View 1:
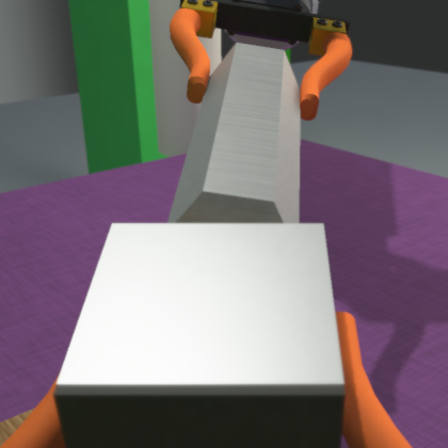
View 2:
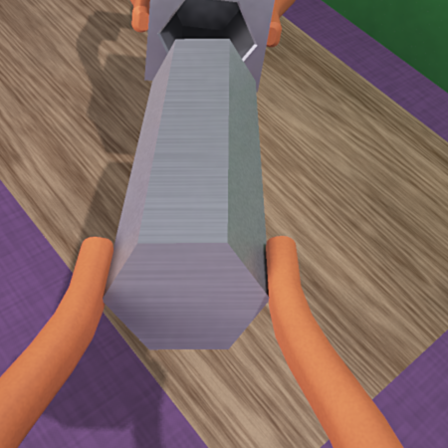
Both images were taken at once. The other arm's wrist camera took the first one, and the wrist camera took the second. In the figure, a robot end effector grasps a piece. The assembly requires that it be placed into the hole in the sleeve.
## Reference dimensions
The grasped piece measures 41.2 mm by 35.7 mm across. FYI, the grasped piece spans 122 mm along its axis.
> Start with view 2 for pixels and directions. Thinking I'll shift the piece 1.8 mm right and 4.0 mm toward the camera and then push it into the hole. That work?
No. Tilt the piece's rear end 2° right and 2° away from the camera, pivoting on its leading end. Roll it 8° clockwise, as seen from its rear end. Then make that move, and slide it straight in.

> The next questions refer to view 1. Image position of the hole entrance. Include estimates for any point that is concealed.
x=221, y=297

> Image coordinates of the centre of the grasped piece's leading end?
x=231, y=246

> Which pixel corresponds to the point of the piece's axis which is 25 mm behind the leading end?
x=237, y=201

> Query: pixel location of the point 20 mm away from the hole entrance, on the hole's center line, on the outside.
x=225, y=254

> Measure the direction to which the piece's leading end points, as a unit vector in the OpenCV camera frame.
[-0.04, 0.59, -0.81]

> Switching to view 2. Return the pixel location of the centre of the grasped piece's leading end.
x=204, y=81

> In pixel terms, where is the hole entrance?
x=207, y=39

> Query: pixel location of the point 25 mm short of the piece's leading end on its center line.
x=201, y=111

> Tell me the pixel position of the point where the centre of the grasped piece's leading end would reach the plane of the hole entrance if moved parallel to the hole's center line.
x=203, y=48

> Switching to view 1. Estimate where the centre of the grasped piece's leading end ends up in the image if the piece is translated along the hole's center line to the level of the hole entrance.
x=226, y=310
